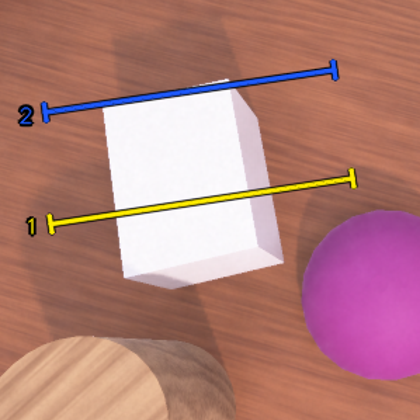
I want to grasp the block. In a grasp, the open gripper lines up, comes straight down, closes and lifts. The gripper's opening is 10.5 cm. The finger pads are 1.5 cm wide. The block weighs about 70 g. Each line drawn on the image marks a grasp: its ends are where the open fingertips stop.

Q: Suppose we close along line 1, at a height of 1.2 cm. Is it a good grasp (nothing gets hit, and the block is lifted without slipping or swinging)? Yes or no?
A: Yes
